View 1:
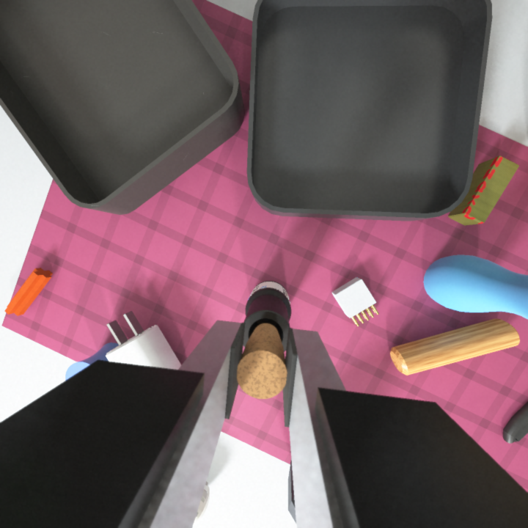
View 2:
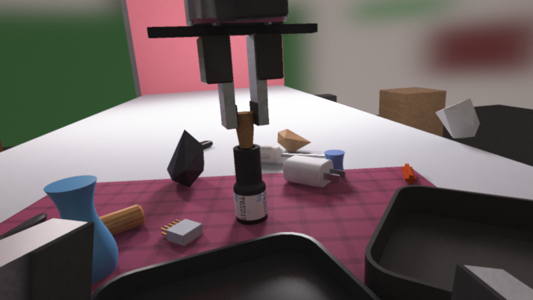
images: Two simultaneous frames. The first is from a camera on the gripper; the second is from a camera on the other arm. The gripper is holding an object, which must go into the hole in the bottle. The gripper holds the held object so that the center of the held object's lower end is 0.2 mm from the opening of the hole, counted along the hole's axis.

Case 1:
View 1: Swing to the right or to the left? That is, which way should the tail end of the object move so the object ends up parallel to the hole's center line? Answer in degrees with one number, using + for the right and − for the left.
0

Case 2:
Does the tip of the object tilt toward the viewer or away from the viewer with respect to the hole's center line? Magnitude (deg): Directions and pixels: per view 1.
0°

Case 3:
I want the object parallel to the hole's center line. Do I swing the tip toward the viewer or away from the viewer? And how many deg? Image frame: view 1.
0°
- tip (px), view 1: (265, 335)
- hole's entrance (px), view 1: (265, 335)
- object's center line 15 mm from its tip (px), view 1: (263, 355)
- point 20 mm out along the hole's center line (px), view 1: (262, 363)
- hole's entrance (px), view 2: (246, 146)
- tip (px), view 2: (246, 146)
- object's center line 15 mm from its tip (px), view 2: (244, 126)
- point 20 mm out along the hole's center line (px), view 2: (244, 120)
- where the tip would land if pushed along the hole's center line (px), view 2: (246, 146)
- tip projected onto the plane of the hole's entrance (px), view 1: (265, 335)
